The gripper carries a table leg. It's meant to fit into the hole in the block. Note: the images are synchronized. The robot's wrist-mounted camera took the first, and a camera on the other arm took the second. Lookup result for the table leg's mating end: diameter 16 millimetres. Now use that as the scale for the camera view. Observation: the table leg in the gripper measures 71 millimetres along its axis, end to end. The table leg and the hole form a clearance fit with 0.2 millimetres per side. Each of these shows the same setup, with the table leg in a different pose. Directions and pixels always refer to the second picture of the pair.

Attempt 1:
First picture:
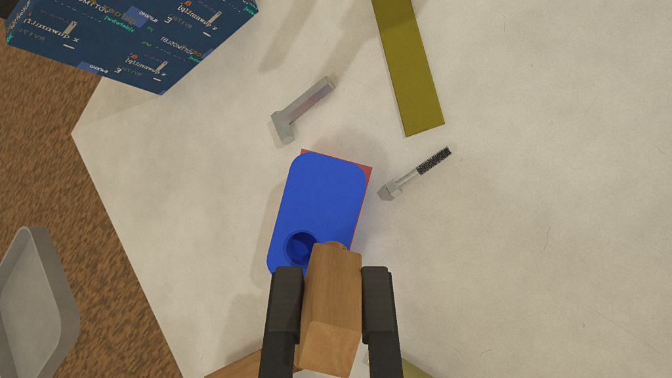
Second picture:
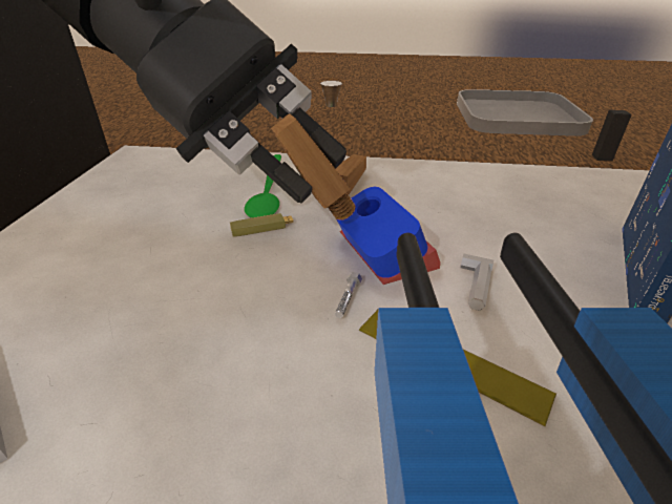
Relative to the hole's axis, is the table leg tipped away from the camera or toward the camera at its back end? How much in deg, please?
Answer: away, 3°

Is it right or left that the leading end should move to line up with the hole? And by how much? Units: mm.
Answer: right, 14.7 mm
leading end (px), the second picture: (345, 211)
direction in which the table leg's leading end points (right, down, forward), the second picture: [0.49, 0.62, 0.61]

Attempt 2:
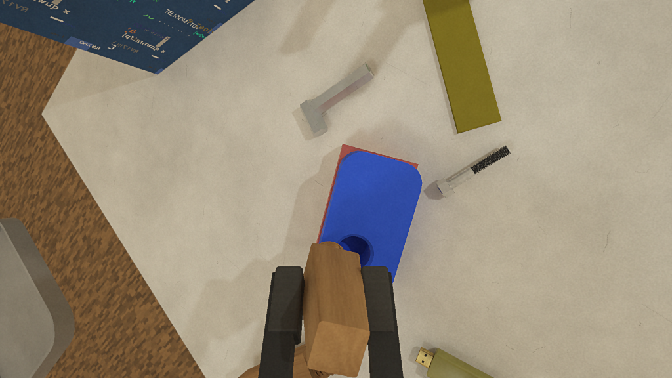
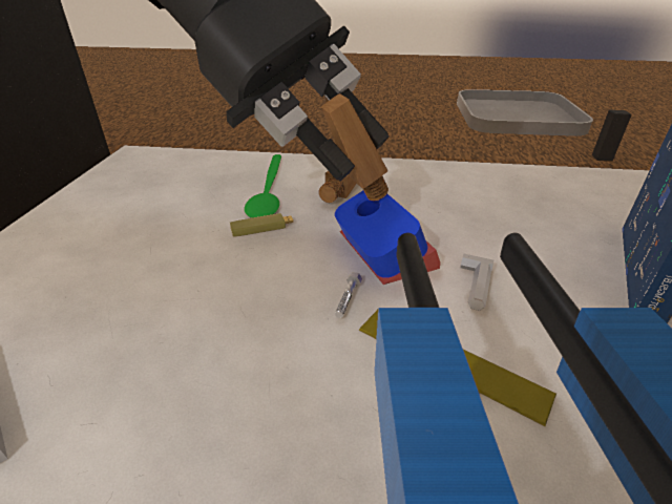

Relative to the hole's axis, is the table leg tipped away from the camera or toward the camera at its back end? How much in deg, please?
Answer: toward, 1°

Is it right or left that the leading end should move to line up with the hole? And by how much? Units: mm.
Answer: left, 9.9 mm
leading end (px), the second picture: (377, 193)
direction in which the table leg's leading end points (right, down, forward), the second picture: [0.41, 0.62, 0.67]

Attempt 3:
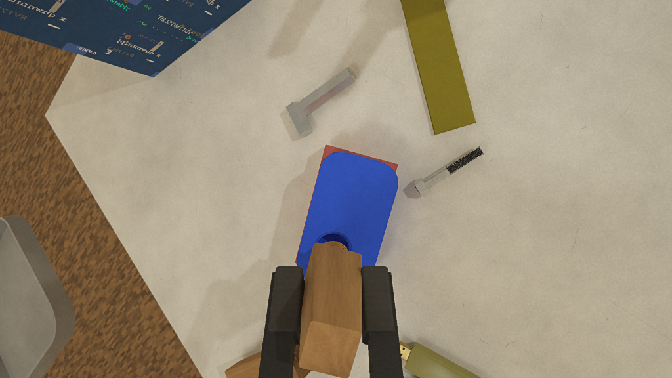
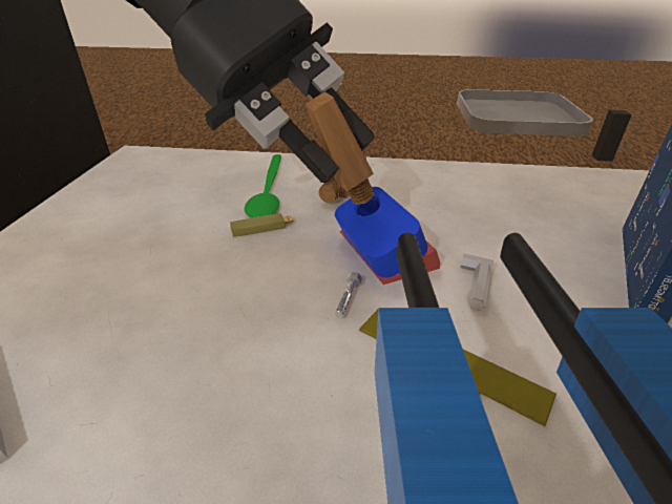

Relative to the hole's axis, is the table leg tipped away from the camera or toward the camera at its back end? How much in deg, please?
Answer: 0°

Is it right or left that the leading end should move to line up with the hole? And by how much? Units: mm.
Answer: 0.0 mm
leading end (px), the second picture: (363, 196)
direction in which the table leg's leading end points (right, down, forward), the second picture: [0.38, 0.65, 0.66]

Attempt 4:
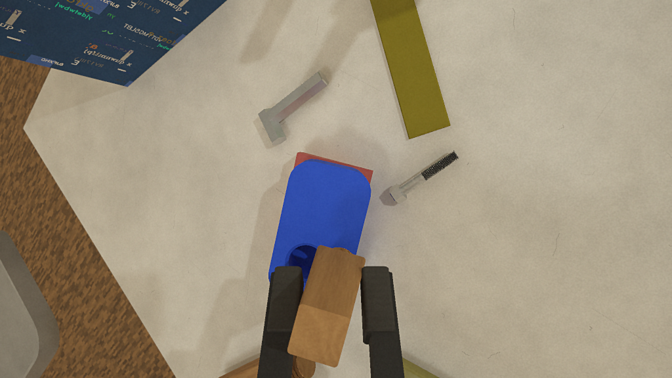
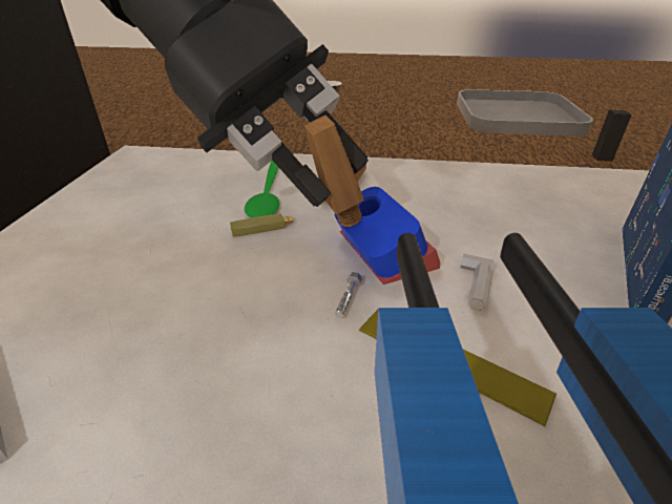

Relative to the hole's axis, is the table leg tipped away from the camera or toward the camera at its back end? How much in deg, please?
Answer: toward, 3°

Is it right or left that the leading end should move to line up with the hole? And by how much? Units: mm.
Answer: right, 13.8 mm
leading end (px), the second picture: (350, 218)
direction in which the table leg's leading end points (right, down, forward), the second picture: [0.26, 0.66, 0.71]

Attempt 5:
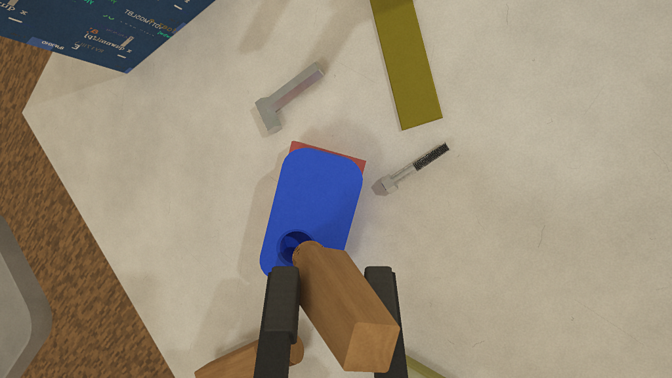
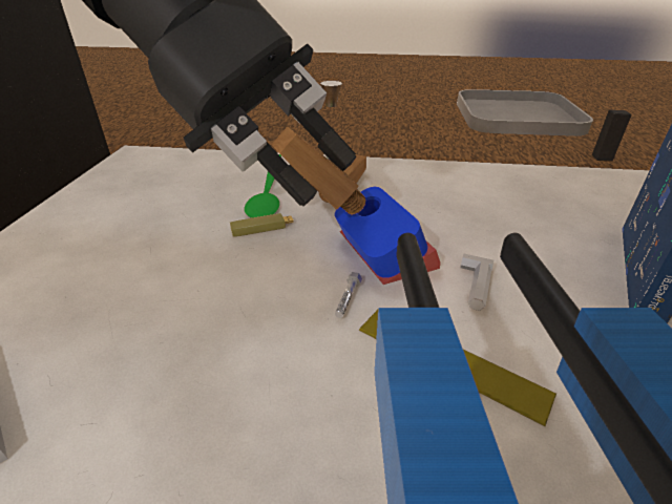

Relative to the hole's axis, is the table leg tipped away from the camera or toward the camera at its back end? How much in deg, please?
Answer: toward, 7°

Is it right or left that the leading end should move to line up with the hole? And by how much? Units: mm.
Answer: right, 6.3 mm
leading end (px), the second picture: (356, 204)
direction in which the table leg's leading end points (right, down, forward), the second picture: [0.59, 0.42, 0.69]

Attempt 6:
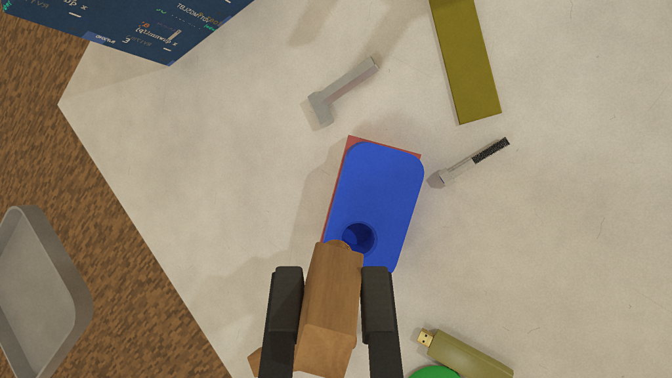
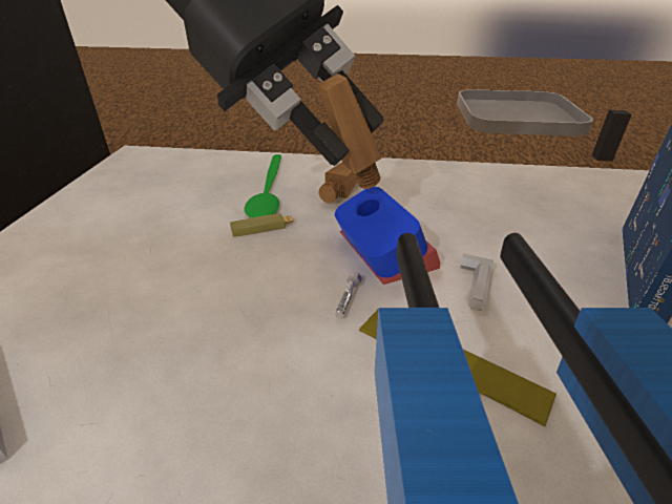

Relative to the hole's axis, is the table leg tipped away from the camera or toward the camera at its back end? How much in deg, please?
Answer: away, 1°

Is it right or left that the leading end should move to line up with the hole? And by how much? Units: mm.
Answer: left, 8.0 mm
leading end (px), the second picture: (369, 181)
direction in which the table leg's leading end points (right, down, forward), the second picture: [0.35, 0.67, 0.66]
